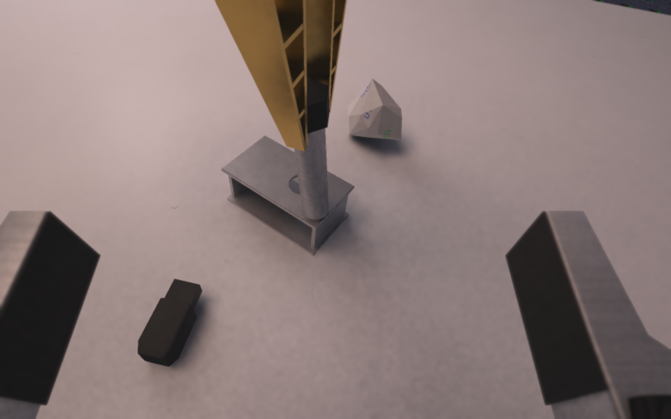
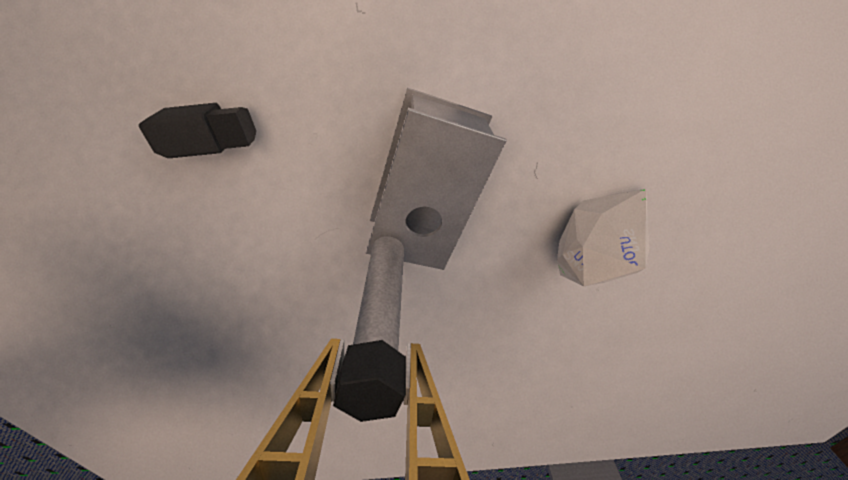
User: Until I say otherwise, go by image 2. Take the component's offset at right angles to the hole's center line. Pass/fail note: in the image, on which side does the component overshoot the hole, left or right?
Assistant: Left
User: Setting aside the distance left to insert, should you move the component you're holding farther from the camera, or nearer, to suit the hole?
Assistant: Nearer
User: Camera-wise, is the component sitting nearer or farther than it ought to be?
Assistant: farther
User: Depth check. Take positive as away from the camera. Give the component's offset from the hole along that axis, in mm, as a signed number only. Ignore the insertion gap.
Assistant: +16.6
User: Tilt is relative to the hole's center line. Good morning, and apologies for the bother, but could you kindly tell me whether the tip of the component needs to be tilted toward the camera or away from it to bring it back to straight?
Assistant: Toward
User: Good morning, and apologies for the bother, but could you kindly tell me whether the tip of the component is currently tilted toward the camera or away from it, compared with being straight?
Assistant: Away
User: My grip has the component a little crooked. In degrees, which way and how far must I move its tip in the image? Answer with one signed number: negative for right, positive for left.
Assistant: 2°
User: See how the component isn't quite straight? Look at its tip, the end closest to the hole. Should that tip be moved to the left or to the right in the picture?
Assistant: Left
